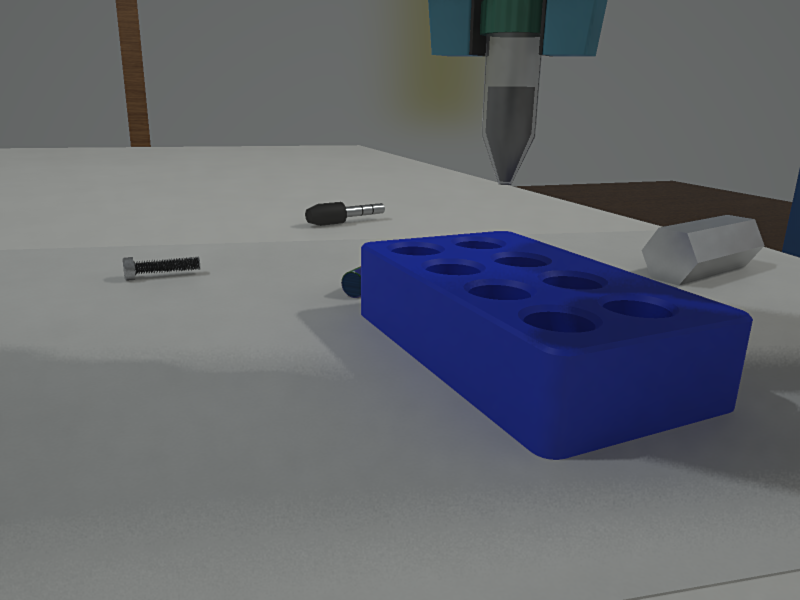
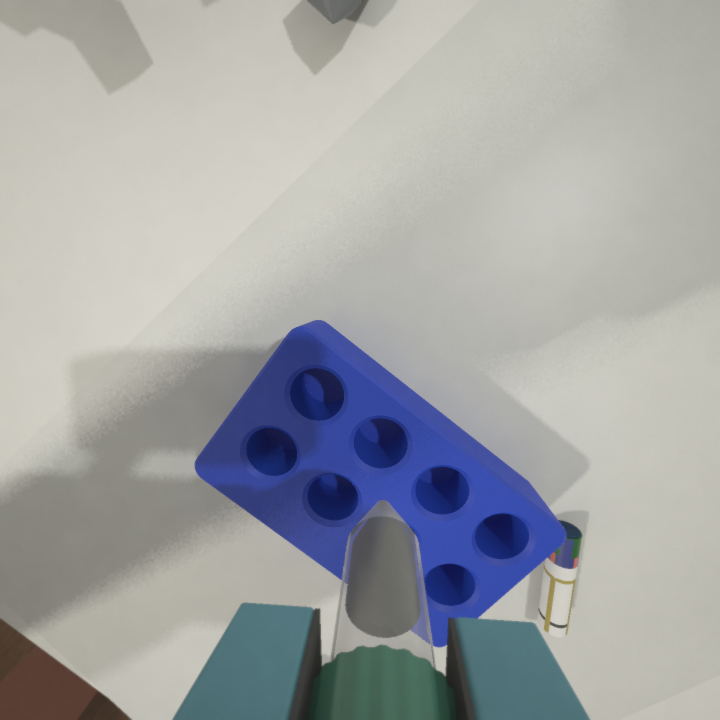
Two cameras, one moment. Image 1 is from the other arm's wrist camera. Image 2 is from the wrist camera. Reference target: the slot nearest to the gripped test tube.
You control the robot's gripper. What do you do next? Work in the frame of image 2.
It's lined up and straight, so guide it straight in.
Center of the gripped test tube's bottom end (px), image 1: x=504, y=184
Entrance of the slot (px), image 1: x=500, y=288
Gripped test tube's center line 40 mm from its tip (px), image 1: x=516, y=15
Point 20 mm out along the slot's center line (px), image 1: x=505, y=215
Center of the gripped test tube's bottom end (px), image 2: x=383, y=506
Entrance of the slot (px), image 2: x=380, y=445
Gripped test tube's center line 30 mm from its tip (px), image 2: x=382, y=650
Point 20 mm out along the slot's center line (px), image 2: x=379, y=482
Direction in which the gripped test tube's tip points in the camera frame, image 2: [0.07, -0.20, 0.98]
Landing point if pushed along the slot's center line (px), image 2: x=383, y=448
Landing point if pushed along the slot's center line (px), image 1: x=497, y=287
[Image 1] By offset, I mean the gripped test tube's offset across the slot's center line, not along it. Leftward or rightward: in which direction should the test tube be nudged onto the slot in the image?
Rightward
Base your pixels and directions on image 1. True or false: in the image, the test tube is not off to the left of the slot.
False
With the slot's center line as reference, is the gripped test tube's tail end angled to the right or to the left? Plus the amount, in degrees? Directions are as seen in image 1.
0°
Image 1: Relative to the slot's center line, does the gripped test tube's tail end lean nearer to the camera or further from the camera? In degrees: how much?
0°
